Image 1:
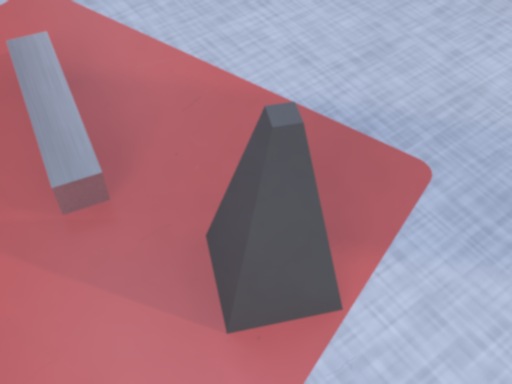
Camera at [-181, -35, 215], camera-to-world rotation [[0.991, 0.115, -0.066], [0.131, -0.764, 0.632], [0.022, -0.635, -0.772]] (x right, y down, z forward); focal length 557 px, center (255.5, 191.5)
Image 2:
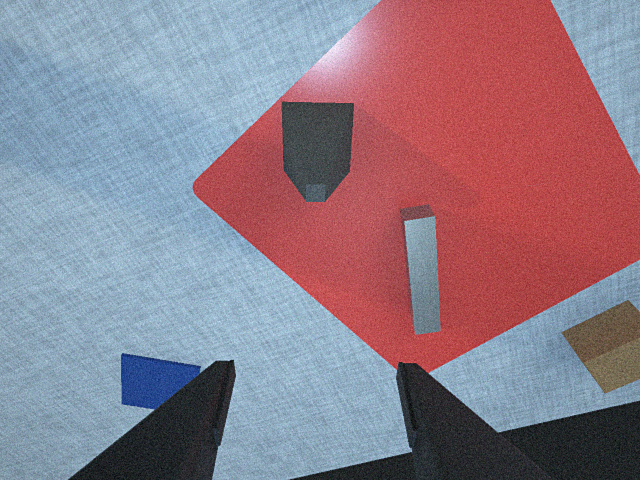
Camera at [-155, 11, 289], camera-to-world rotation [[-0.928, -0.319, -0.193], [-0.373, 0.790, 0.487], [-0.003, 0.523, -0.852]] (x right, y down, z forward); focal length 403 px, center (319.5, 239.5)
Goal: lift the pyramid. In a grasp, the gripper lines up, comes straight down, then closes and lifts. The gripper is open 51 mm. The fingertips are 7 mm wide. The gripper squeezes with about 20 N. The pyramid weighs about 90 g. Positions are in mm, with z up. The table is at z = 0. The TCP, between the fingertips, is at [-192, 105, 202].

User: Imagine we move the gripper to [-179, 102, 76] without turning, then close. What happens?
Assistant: It's held firmly, and lifts cleanly.

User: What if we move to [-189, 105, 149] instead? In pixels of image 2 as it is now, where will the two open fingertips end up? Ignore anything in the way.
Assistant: [252, 267] and [372, 269]

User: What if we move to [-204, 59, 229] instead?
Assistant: [328, 344] and [573, 347]
